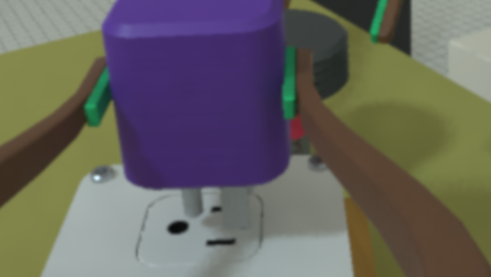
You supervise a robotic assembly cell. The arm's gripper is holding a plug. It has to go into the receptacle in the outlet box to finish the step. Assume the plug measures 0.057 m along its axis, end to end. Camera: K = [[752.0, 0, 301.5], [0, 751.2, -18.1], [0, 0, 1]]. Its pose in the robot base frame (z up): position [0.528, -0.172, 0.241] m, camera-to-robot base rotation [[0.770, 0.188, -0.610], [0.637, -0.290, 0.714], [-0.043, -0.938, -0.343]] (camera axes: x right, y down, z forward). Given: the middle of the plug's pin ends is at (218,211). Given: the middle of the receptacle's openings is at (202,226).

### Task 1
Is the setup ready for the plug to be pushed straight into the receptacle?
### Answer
No. Move the plug 4.3 mm left and 1.5 mm farther from the camera. Then push it straight in.
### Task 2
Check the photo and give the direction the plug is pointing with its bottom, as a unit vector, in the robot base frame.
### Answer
[0.00, 0.01, -1.00]
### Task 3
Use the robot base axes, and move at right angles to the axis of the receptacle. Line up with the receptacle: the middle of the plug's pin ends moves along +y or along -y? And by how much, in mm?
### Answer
2.3 mm -y
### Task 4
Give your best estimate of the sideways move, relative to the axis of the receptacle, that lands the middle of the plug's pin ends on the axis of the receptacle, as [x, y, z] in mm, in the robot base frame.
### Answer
[-3.9, -2.3, 0.0]
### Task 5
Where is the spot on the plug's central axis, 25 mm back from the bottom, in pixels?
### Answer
(208,122)
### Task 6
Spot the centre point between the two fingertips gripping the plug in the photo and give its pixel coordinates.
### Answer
(205,59)
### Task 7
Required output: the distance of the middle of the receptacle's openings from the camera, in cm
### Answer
19.6 cm
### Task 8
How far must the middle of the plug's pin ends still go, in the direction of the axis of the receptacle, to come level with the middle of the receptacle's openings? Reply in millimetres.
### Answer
4.6 mm
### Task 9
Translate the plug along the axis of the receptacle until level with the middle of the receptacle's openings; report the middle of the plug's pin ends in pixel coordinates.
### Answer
(219,227)
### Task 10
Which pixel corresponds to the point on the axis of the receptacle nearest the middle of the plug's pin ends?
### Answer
(200,210)
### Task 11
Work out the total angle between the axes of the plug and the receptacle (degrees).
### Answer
1
